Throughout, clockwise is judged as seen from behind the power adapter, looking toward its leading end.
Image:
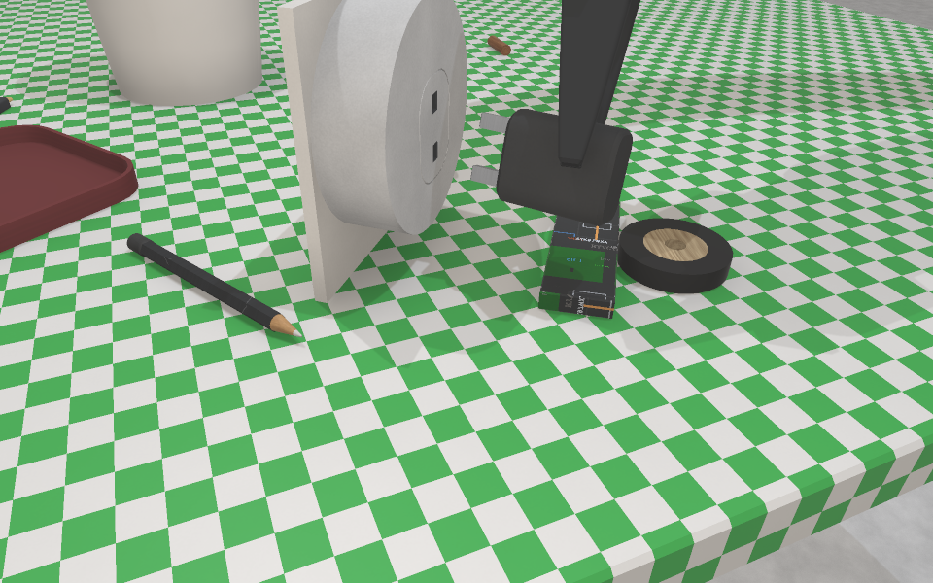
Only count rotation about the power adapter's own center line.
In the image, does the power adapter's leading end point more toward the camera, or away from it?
Away
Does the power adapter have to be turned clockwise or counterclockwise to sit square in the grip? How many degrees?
19° clockwise
